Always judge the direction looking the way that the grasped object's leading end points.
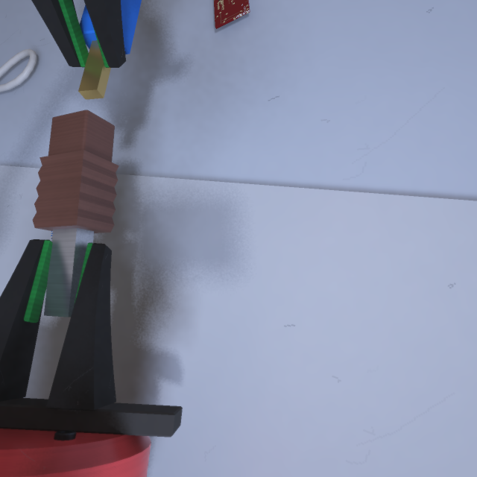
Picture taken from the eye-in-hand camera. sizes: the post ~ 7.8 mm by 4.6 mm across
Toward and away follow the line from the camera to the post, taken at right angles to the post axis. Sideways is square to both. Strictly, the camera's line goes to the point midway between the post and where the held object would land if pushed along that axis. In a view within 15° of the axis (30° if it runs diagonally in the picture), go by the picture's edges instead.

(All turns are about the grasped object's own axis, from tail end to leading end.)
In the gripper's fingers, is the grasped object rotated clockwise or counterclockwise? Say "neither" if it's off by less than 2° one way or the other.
Counterclockwise

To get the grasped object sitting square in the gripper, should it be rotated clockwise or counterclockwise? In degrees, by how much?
Clockwise, 24°
